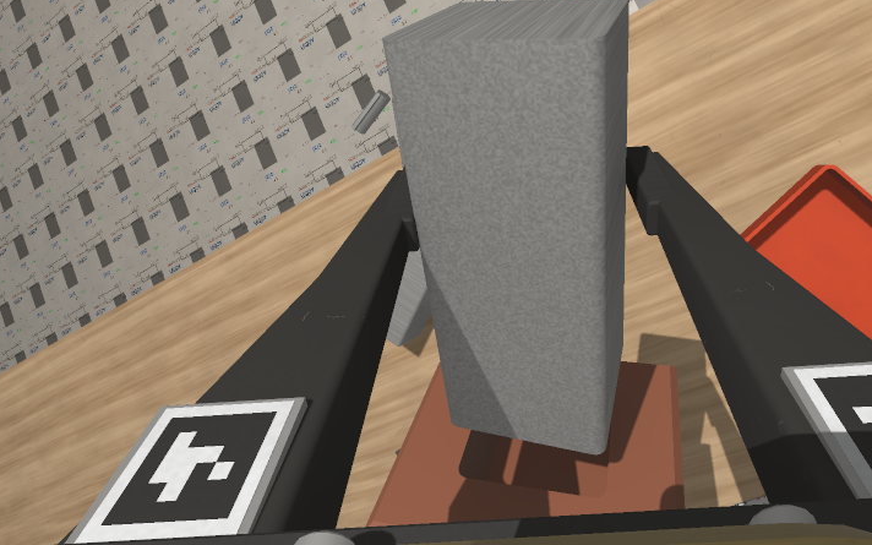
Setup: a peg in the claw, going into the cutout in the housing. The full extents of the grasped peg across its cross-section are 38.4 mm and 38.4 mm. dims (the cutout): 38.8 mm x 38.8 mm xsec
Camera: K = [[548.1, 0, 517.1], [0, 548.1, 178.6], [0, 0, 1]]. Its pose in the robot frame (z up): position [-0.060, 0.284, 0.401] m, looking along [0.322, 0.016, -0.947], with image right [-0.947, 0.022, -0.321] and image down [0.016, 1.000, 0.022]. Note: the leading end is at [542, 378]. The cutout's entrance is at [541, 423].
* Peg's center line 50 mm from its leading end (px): [530, 215]
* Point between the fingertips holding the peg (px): [527, 168]
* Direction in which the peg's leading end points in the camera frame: [0.07, 0.89, 0.44]
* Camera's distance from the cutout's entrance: 17.1 cm
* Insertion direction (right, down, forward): [0.07, 0.89, 0.44]
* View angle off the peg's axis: 44°
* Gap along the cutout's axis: 19.7 mm
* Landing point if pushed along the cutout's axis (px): [546, 429]
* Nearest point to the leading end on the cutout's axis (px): [537, 372]
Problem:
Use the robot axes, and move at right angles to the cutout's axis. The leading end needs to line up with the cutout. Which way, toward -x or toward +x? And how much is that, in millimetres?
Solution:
+x, 1.8 mm
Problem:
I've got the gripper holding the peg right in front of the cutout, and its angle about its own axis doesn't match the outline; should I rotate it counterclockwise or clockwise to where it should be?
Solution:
Rotate it 4° counterclockwise.
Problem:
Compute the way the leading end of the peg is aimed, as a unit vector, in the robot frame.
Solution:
[0.09, 0.90, -0.42]
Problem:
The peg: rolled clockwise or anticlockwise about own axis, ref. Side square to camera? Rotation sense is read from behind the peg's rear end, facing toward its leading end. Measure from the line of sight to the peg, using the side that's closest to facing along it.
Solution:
Clockwise
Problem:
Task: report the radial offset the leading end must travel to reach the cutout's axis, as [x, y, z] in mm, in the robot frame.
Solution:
[1.8, -0.9, -1.5]
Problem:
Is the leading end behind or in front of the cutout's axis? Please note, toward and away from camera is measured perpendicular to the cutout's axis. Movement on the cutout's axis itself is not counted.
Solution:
In front
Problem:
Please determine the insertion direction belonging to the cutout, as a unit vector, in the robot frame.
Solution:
[0.09, 0.90, -0.42]
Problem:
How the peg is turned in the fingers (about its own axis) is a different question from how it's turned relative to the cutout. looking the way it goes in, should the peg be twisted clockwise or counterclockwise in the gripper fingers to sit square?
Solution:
counterclockwise
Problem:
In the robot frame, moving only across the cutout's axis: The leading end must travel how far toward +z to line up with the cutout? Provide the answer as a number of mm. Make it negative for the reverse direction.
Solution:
-1.5
